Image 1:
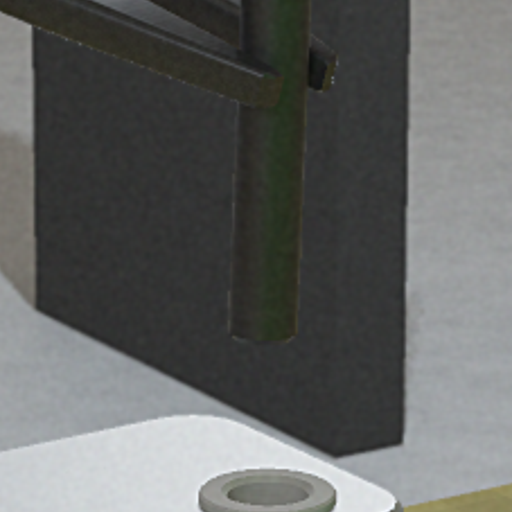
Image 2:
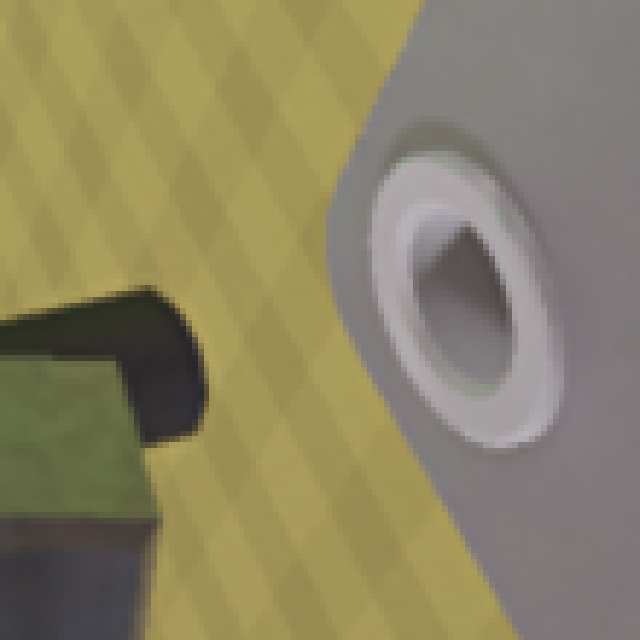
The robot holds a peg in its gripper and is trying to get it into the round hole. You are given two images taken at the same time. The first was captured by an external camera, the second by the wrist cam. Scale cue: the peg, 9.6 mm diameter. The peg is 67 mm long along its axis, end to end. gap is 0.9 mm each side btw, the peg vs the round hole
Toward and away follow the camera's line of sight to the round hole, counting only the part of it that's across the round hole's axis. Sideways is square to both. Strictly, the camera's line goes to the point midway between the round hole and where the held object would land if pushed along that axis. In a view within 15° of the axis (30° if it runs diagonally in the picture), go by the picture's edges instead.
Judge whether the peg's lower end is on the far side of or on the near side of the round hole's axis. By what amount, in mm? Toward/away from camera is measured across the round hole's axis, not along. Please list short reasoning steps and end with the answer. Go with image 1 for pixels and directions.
Image 1: tip at [262, 338], round hole at [267, 490]
Image 2: tip at [178, 358], round hole at [451, 297]
Let g be the gap along the axis, d the offset away from image 1's camera, and s the offset to the right in image 1
s ≈ -0.8 mm
In image 1 it looks 20.8 mm out along the axis: 0.94 g + 0.33 d = 20.8
In image 2 it looks 0.6 mm across the axis (down is positive): 0.99 d - 0.11 s = 0.6
Solving: g = 21.9 mm, d = 0.5 mm
=> Far side, 0.5 mm

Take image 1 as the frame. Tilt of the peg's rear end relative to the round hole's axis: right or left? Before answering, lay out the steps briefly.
Tip at [262, 338]
30 mm back along its center line: [271, 125]
If it were straight, that would be at [263, 127]
The difference has a component of 7.9 px right
At about 7.36 px/mm, that's 7.9 / 7.36 = 1.1 mm
Its rear end leans asin(1.1 / 30) = 2° that way, so its tip points left
=> Right

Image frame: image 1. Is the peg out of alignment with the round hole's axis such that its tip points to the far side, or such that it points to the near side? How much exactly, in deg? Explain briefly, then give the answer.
If it were straight, the peg would be seen about 73° from end-on
It's seen about 76° from end-on
Its rear end leans 76 - 73 = 3° to the far side, so its tip points to the near side
=> Near side, 3°

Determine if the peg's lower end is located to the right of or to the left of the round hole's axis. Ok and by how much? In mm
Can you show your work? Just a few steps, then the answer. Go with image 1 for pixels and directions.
Tip at [262, 338], round hole at [267, 490]
Gap along the axis ≈ 21.8 mm
Pushed straight in, it lands at [261, 488]
Its miss has a component of 6.0 px left
Scale that way ≈ 7.17 px/mm
Offset = 6.0 / 7.17 = 0.8 mm
=> Left, 0.8 mm
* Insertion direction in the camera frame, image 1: [-0.01, 0.97, 0.26]
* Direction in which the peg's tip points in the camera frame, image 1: [-0.04, 0.98, 0.21]
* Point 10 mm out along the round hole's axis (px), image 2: [325, 321]
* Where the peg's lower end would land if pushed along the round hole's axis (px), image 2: [460, 305]
